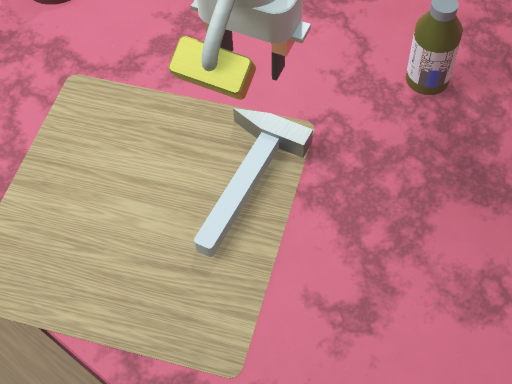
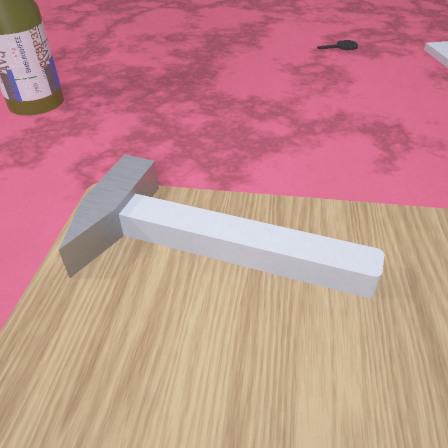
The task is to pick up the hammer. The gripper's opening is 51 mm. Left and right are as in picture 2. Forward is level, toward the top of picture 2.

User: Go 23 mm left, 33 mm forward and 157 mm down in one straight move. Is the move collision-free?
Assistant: No
